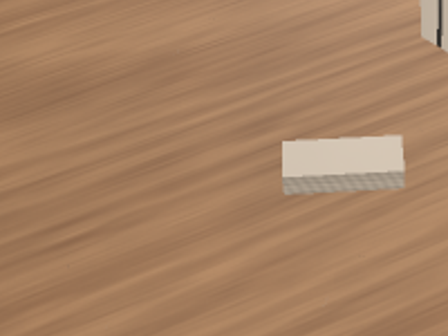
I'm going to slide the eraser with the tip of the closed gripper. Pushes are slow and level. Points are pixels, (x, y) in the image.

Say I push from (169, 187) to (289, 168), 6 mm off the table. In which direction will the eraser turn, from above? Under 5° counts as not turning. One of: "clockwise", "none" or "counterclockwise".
none
